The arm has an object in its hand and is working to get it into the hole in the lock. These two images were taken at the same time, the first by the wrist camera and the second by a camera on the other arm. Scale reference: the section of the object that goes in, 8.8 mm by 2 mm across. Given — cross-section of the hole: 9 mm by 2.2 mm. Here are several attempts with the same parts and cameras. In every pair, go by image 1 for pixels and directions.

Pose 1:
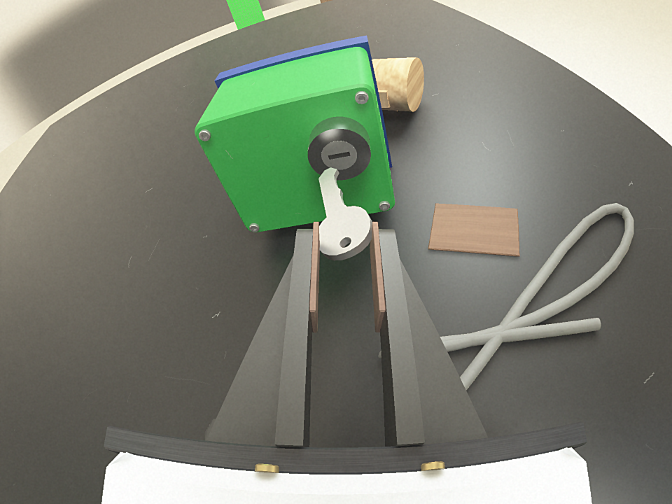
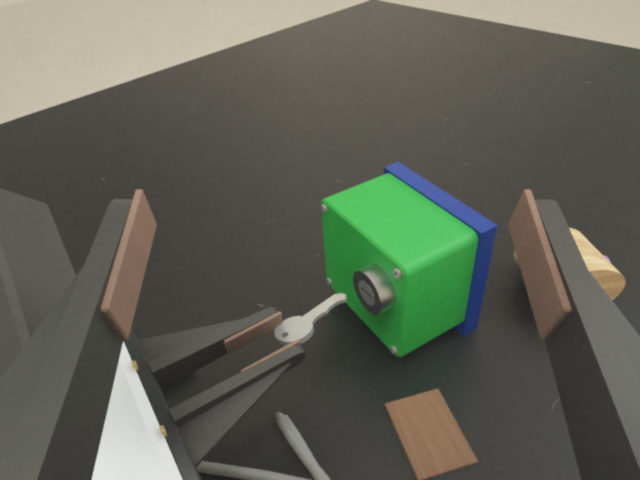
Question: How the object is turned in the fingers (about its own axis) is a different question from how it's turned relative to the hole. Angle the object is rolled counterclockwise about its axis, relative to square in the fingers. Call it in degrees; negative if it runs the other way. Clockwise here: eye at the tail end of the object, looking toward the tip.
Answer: 26
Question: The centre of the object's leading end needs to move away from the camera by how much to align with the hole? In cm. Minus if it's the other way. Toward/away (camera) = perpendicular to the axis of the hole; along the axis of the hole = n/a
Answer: 0.08
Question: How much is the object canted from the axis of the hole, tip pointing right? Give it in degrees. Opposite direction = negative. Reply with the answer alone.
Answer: -10

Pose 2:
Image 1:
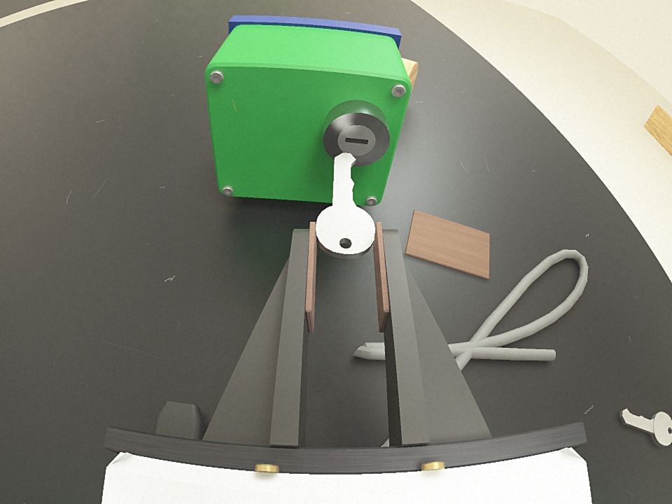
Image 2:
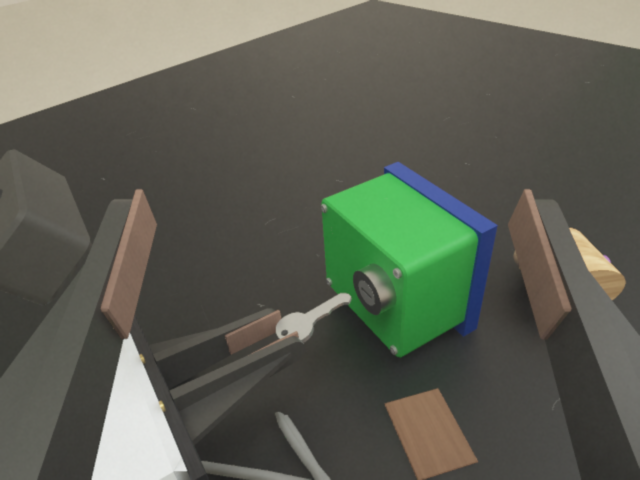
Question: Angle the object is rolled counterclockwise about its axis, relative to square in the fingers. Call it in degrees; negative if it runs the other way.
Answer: -5
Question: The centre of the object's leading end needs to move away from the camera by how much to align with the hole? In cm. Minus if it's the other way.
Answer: -0.06
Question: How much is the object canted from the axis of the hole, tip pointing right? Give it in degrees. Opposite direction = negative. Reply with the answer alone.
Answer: 2

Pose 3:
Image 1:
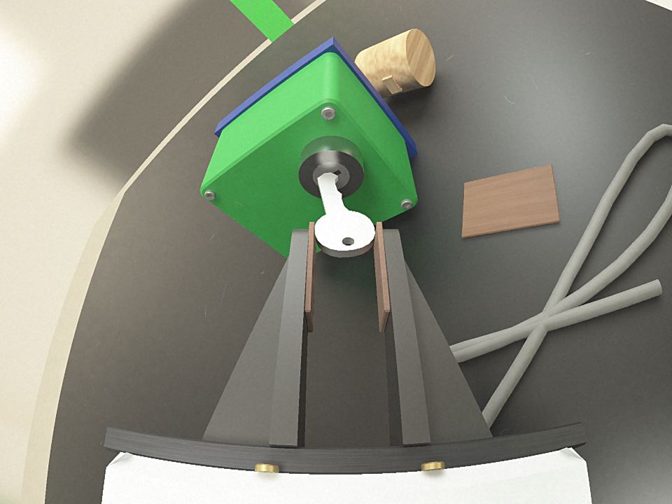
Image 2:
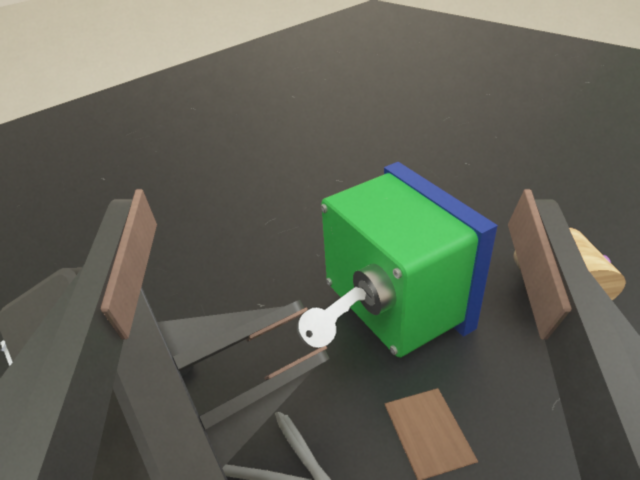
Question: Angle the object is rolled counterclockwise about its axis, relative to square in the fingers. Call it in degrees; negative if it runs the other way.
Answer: 1
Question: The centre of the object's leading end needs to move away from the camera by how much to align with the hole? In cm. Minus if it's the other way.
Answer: 0.28
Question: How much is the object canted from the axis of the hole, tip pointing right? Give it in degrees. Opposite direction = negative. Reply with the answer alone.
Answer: -10

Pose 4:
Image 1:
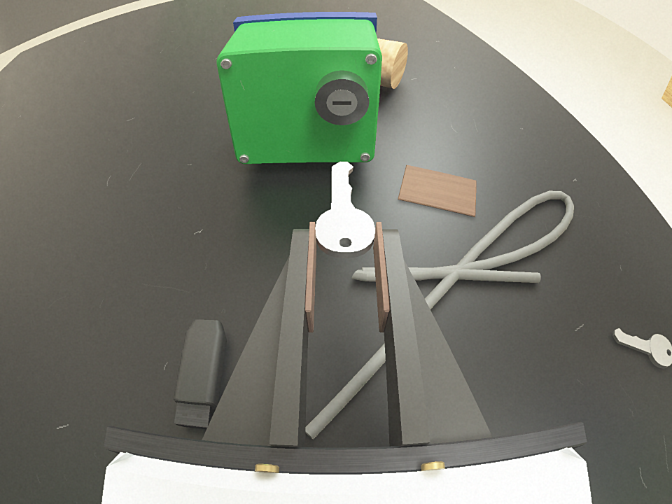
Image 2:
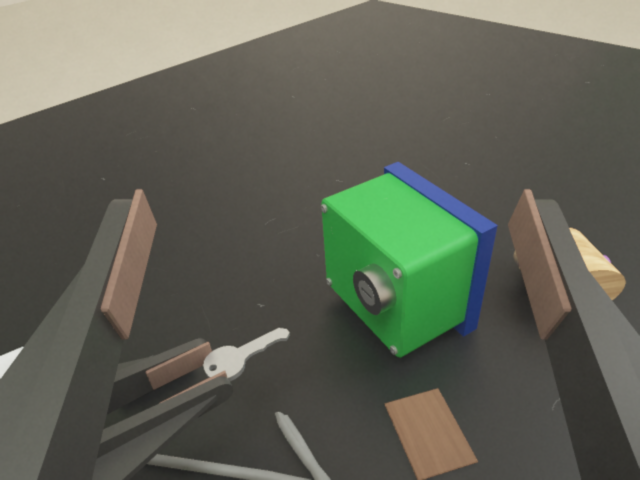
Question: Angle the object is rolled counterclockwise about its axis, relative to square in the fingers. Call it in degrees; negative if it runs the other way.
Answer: 0
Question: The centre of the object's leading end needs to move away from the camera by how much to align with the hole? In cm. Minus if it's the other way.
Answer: 0.00
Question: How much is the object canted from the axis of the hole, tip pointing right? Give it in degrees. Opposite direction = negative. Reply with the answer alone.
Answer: 0
